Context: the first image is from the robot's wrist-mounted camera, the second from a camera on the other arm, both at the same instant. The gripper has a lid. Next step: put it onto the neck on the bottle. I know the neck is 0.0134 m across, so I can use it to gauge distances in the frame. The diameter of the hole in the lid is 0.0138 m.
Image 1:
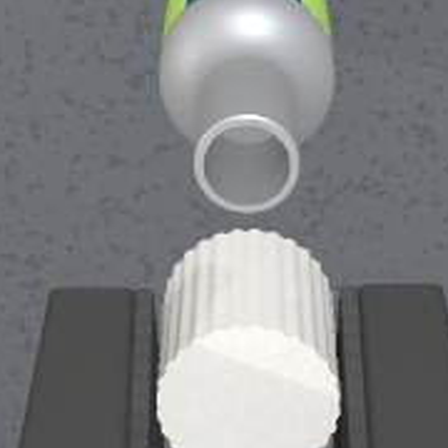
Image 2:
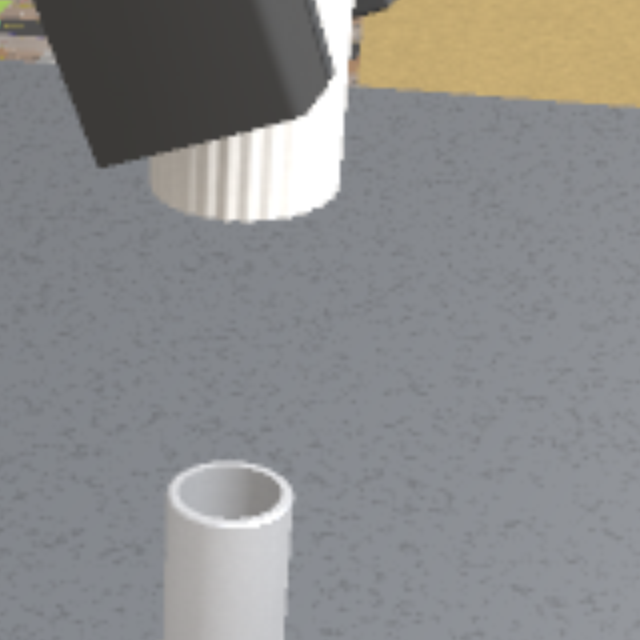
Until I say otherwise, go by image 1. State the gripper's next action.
It's lined up and straight, so slide it straight on.
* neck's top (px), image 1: (246, 166)
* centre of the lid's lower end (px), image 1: (248, 304)
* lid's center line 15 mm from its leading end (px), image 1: (248, 382)
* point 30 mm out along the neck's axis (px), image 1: (246, 285)
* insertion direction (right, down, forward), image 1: [-0.02, -0.61, 0.80]
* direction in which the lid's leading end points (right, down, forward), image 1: [-0.02, -0.61, 0.80]
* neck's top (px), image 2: (229, 492)
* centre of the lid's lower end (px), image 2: (244, 183)
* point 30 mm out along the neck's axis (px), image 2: (242, 221)
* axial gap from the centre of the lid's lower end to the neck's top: 34 mm
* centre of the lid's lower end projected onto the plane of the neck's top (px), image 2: (229, 492)
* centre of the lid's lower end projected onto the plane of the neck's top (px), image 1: (248, 166)
